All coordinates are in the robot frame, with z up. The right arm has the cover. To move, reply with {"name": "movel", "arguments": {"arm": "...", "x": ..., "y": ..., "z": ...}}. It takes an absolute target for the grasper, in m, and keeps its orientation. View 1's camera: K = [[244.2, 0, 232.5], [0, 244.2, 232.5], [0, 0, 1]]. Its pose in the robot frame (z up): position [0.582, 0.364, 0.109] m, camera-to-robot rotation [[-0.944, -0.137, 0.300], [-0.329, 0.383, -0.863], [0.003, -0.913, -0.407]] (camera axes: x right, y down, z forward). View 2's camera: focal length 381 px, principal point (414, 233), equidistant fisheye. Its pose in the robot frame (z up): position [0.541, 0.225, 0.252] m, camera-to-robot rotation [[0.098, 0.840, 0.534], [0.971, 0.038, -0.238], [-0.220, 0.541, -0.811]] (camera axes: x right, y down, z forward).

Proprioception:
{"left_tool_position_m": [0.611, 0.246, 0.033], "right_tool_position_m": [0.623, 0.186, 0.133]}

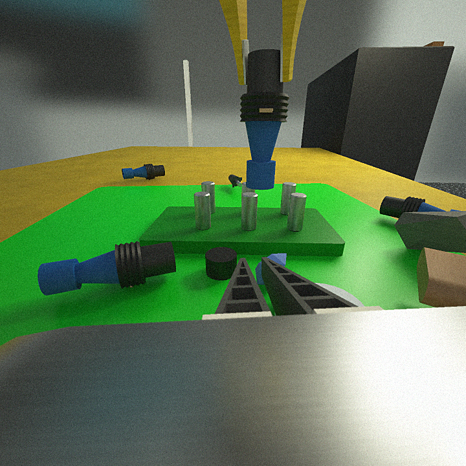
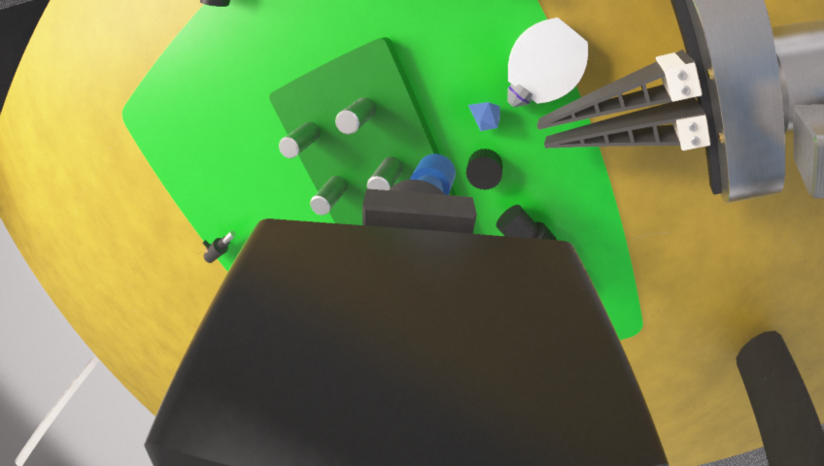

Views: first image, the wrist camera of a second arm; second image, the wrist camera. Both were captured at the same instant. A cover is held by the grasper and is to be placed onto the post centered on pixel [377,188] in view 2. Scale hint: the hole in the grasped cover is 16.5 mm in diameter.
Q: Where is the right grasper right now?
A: [0.623, 0.186, 0.133]

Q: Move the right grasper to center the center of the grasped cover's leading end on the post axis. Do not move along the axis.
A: {"name": "movel", "arguments": {"arm": "right", "x": 0.642, "y": 0.144, "z": 0.133}}

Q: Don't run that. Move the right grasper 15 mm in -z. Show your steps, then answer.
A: Now at [0.623, 0.186, 0.133]
Move by [0.000, 0.000, -0.015]
x: 0.623 + 0.000 = 0.623
y: 0.186 + 0.000 = 0.186
z: 0.133 - 0.015 = 0.118
Answer: {"name": "movel", "arguments": {"arm": "right", "x": 0.623, "y": 0.186, "z": 0.118}}
